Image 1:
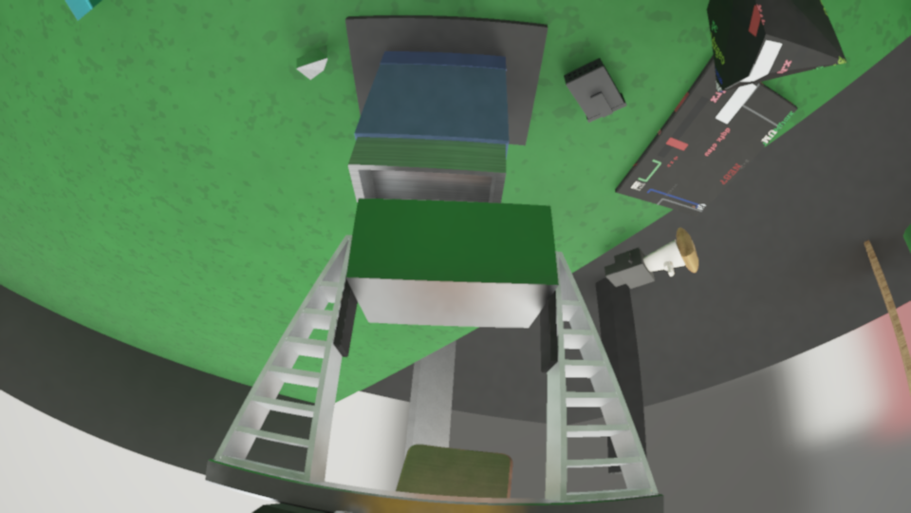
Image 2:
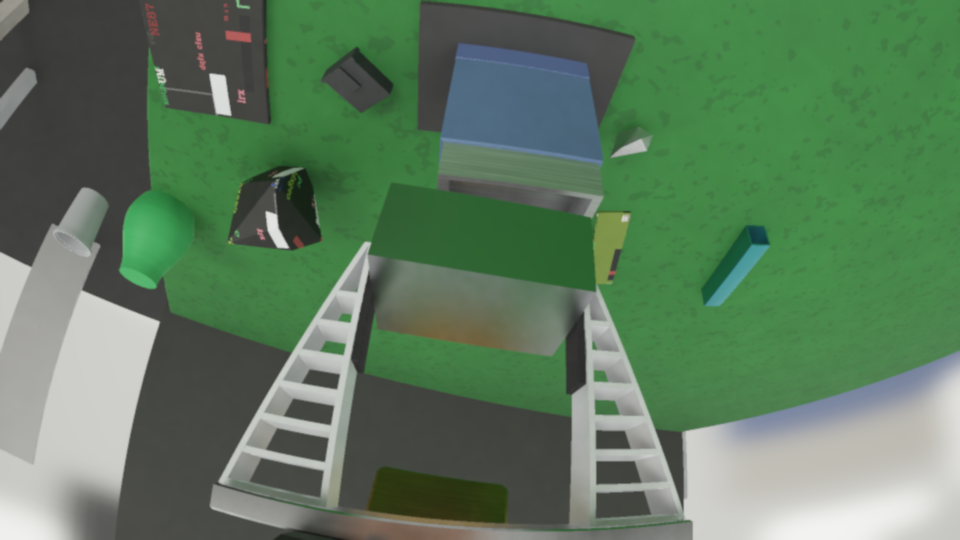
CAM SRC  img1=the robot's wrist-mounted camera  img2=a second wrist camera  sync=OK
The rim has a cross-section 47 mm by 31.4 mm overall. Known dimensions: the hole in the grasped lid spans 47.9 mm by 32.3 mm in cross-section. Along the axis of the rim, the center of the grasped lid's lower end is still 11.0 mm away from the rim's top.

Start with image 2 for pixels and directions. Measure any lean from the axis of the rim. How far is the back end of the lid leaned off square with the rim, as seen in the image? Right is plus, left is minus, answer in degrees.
-2°
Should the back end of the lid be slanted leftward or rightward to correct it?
It should be slanted rightward.
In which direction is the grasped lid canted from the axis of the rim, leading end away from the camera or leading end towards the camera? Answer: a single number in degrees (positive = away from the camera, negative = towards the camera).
6
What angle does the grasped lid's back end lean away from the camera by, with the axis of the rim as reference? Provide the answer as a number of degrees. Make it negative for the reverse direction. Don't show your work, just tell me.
-6
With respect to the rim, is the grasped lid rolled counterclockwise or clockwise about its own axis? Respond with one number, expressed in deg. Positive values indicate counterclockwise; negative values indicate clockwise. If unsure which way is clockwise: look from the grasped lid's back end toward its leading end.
-1
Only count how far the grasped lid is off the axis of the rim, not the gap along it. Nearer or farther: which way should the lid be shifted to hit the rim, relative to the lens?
Farther
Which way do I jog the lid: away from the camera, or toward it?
away
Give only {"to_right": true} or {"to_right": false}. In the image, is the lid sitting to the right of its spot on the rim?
{"to_right": false}
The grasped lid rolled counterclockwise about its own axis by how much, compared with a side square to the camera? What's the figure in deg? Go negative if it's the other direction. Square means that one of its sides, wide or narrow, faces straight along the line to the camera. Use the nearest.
-4
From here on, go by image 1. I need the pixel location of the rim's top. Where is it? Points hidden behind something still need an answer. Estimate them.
(427, 202)
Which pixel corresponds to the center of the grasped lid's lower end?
(452, 233)
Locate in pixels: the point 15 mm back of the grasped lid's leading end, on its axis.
(451, 279)
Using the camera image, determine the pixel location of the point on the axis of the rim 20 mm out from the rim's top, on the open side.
(420, 254)
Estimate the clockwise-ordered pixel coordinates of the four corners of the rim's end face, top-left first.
(347, 164), (506, 173), (495, 235), (363, 227)
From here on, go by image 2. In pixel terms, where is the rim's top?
(513, 217)
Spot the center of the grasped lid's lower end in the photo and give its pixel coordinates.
(482, 242)
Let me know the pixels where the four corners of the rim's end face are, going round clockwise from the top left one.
(437, 174), (603, 196), (572, 252), (435, 236)
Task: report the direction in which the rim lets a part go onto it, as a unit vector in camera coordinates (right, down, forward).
[0.07, -0.87, 0.48]
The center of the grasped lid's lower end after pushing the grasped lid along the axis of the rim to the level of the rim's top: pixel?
(484, 211)
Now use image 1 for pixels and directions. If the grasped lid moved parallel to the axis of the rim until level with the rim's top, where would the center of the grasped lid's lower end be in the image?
(454, 206)
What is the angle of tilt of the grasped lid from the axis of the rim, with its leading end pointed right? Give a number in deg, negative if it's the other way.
-3
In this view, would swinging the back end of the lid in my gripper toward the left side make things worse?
No
